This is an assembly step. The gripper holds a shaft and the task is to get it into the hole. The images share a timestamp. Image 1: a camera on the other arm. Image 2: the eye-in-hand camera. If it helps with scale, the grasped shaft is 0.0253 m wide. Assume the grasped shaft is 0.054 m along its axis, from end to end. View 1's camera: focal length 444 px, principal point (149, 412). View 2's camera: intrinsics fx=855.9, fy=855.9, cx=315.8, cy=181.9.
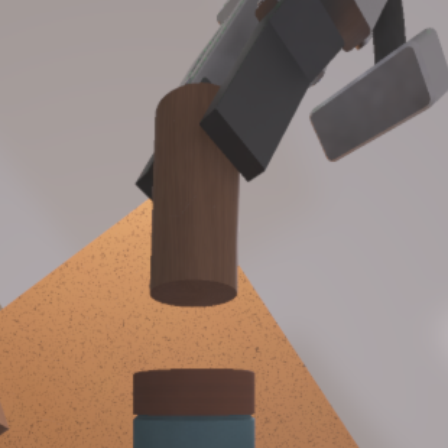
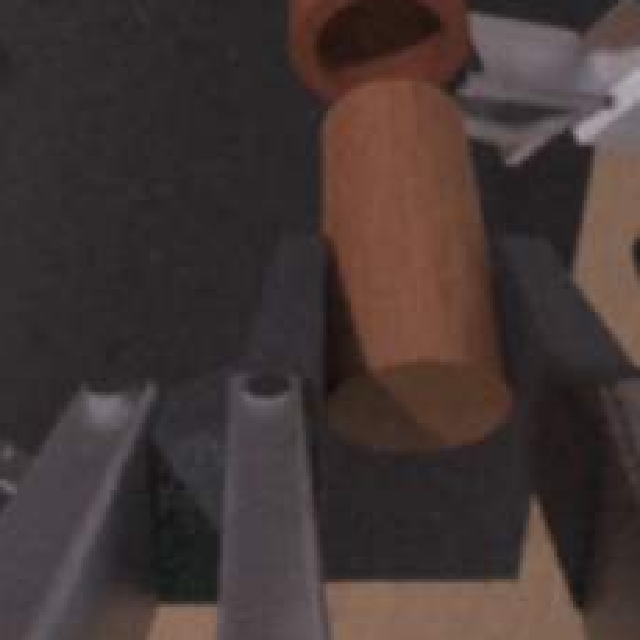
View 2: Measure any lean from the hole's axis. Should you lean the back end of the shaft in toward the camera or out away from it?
away
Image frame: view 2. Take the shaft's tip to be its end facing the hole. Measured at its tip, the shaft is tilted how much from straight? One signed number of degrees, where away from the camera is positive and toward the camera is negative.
+4°
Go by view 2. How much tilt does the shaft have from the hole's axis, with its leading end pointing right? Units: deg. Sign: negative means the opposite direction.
1
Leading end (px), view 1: (193, 294)
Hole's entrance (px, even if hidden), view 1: (193, 373)
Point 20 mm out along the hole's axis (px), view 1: (192, 304)
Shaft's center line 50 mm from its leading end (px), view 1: (197, 128)
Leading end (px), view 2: (392, 133)
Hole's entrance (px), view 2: (380, 47)
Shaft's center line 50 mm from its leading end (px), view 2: (417, 385)
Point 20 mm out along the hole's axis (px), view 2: (391, 122)
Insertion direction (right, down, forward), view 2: [-0.04, -0.78, 0.63]
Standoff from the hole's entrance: 0.0227 m
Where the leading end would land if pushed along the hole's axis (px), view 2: (381, 46)
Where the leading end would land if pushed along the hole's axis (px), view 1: (193, 373)
